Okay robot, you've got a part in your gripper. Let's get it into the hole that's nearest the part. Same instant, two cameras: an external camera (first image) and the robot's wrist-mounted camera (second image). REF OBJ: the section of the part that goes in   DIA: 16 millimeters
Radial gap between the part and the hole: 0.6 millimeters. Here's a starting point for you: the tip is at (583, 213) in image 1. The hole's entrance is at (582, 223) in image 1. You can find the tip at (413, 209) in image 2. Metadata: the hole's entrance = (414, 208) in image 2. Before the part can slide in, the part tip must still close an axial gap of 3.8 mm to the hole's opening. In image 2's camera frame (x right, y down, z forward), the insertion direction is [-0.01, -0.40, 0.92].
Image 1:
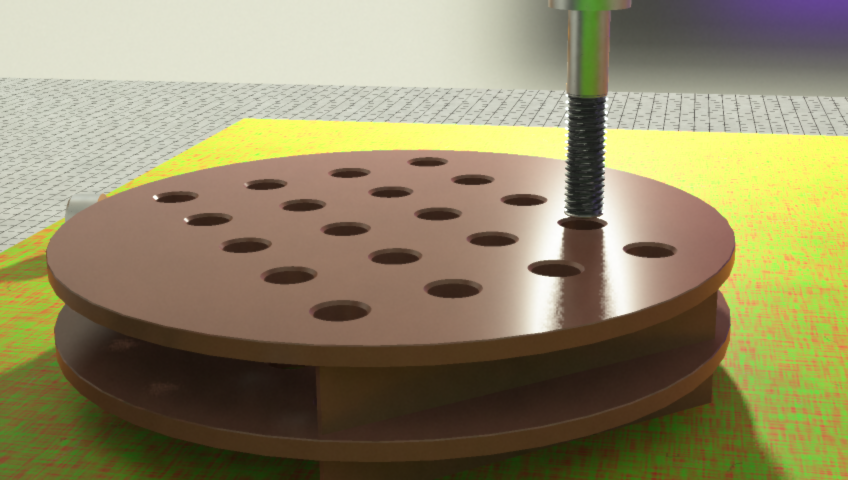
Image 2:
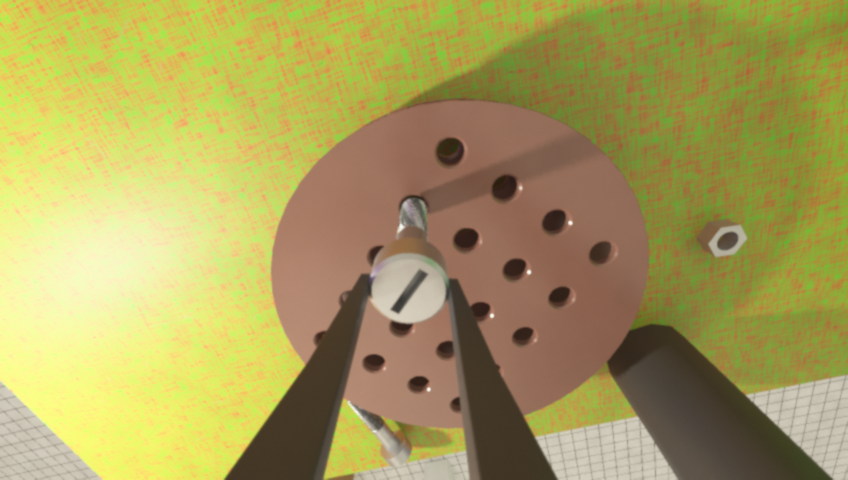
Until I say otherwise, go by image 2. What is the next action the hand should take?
It's lined up and straight, so push it straight in.
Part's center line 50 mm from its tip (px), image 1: (587, 86)
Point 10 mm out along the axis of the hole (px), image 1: (583, 198)
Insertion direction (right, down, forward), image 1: [0.01, 0.96, 0.28]
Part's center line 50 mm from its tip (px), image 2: (411, 242)
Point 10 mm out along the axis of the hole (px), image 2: (413, 213)
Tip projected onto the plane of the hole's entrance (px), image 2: (414, 207)
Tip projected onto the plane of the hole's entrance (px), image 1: (583, 223)
